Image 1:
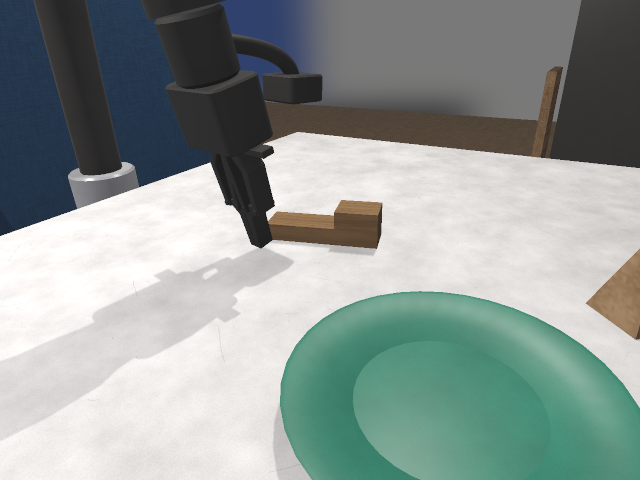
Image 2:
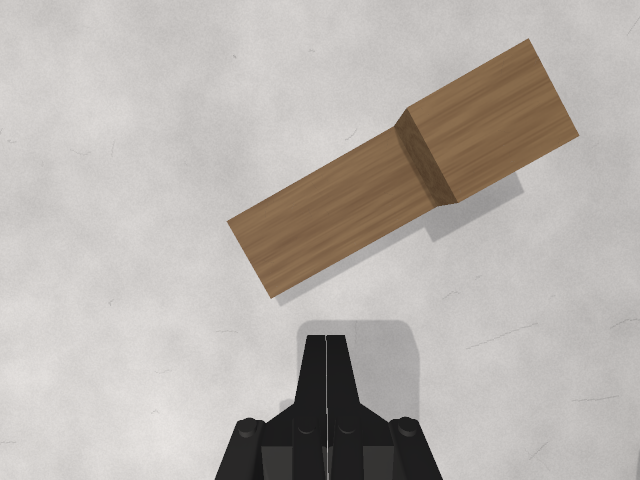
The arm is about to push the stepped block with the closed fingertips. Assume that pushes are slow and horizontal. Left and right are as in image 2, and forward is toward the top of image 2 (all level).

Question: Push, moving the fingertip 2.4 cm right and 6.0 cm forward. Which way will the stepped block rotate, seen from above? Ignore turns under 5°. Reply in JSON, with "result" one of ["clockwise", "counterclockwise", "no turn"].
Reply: {"result": "clockwise"}
